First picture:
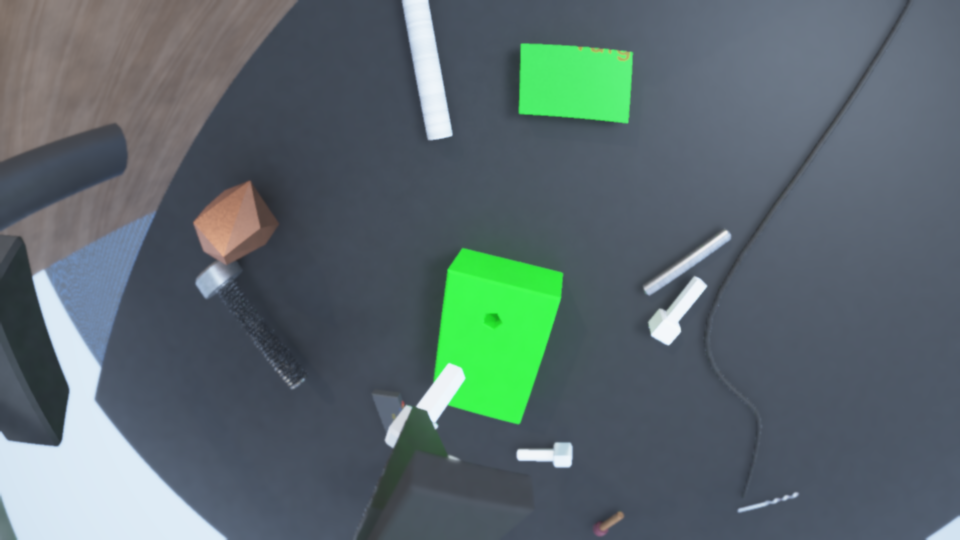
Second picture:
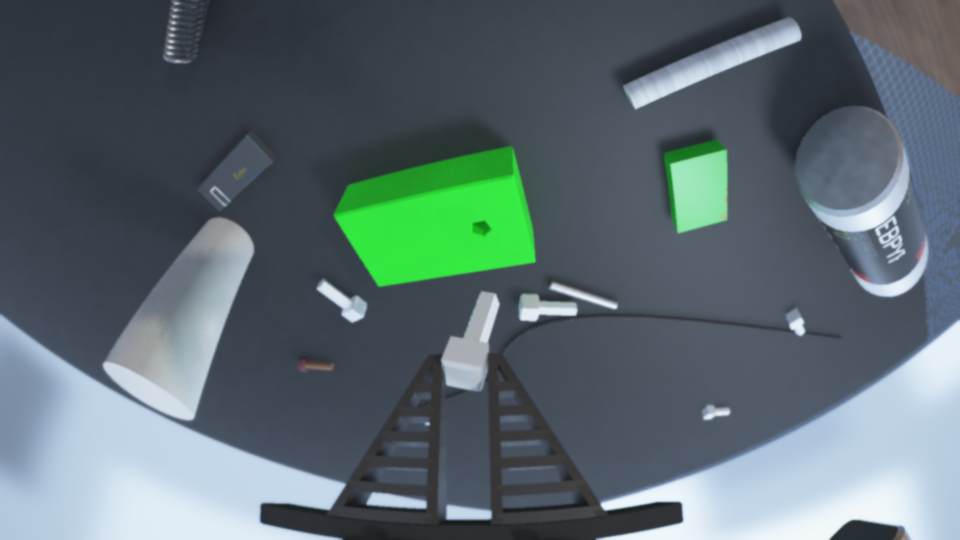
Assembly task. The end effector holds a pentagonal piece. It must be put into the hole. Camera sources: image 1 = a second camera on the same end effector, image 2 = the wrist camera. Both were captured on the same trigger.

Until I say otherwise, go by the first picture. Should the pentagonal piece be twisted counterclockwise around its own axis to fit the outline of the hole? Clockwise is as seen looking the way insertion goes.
yes
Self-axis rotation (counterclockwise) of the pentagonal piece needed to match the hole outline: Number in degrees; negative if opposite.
13
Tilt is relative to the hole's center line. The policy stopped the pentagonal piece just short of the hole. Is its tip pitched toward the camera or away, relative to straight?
Its tip is pitched toward the camera.
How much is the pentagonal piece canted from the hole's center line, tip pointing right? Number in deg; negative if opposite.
10
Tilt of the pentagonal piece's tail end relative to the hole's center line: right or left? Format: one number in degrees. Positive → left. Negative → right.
10
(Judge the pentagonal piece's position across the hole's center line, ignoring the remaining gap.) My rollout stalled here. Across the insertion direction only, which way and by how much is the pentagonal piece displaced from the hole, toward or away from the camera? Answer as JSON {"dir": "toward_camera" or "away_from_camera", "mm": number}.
{"dir": "toward_camera", "mm": 4.9}
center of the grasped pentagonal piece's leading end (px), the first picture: (455, 371)
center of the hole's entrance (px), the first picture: (492, 320)
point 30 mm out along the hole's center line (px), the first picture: (475, 365)
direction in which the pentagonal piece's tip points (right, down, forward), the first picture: [0.43, -0.50, 0.75]
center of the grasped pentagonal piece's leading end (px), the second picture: (488, 299)
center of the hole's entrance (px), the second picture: (480, 228)
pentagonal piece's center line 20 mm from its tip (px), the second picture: (472, 344)
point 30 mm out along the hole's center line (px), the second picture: (477, 284)
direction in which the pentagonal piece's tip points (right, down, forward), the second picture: [0.24, -0.59, 0.77]
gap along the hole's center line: 4.18 cm
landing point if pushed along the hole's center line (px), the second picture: (491, 217)
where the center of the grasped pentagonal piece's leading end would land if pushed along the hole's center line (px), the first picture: (483, 307)
